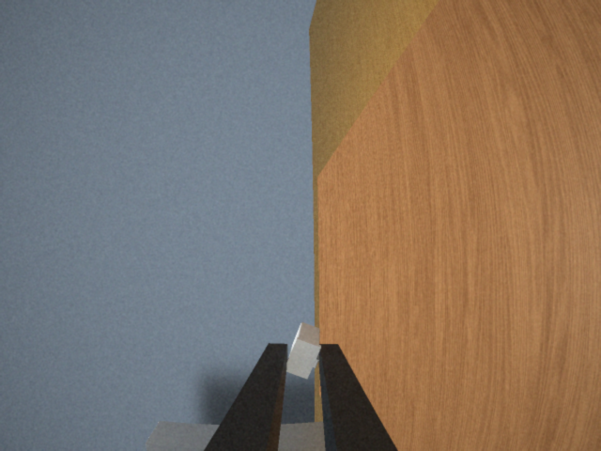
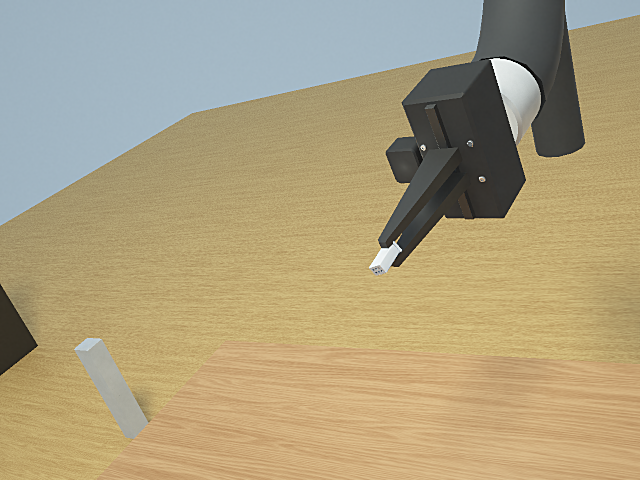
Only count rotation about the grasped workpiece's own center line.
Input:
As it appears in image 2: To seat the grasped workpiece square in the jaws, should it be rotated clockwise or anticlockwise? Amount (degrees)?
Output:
Clockwise, 20°
